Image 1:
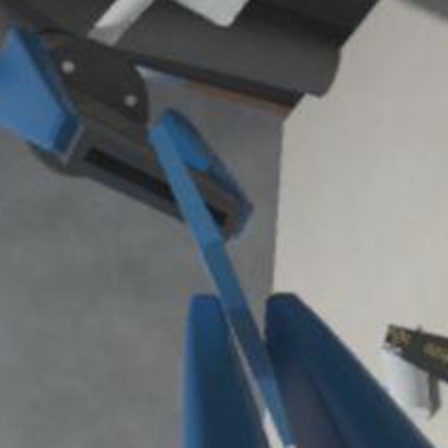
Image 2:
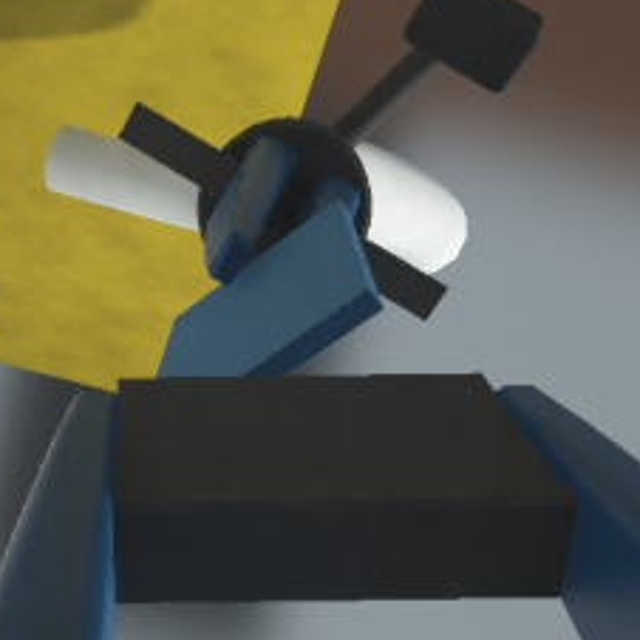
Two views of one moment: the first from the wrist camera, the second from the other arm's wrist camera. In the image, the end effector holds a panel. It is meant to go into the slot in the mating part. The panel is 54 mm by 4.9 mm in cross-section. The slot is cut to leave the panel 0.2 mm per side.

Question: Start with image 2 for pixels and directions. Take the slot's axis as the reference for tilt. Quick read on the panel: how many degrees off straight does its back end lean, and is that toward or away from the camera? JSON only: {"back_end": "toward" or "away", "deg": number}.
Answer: {"back_end": "away", "deg": 8}
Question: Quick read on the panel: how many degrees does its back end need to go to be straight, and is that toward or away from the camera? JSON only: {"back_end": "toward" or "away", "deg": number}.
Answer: {"back_end": "toward", "deg": 8}
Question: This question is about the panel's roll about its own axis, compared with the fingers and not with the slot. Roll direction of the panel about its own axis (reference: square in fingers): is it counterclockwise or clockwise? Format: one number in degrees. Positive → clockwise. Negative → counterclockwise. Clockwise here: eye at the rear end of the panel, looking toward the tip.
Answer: -23
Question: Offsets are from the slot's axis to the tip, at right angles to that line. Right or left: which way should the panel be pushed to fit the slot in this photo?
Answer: It should be pushed to the right.
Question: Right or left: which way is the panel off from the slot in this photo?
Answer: It's off to the left.
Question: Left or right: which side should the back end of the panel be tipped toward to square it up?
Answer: Left
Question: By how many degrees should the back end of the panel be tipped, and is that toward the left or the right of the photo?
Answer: 5°, toward the left.
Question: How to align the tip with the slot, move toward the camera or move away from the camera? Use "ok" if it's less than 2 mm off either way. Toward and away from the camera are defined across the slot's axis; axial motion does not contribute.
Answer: Away
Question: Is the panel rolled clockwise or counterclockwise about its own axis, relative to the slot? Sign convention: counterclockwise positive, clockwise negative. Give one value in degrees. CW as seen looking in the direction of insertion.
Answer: -38
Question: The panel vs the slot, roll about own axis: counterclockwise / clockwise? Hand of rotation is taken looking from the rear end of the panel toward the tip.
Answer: Clockwise
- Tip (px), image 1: [187, 203]
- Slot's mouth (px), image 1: [159, 188]
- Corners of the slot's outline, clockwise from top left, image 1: [90, 145], [230, 214], [222, 227], [83, 160]
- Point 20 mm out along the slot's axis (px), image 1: [176, 205]
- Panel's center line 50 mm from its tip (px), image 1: [214, 263]
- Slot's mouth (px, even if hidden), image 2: [298, 411]
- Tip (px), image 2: [252, 384]
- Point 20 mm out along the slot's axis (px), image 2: [284, 365]
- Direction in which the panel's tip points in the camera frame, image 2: [-0.11, 0.35, -0.93]
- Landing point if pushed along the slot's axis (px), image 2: [258, 408]
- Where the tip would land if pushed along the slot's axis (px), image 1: [178, 195]
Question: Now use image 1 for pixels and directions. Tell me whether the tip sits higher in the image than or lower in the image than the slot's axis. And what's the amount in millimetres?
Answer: Lower, 2.8 mm
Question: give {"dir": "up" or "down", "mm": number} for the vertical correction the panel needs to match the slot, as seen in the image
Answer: {"dir": "up", "mm": 2.8}
